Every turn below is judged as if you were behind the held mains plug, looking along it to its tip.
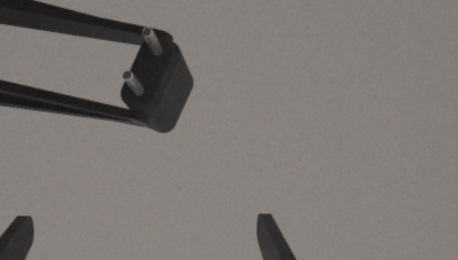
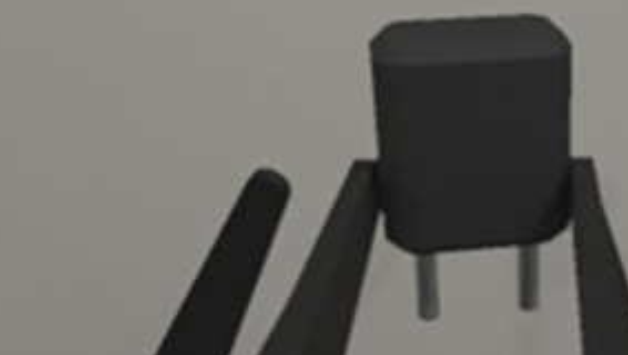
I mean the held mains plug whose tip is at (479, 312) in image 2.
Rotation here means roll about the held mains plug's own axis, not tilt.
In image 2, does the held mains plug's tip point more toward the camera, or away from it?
away

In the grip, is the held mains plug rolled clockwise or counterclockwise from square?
counterclockwise
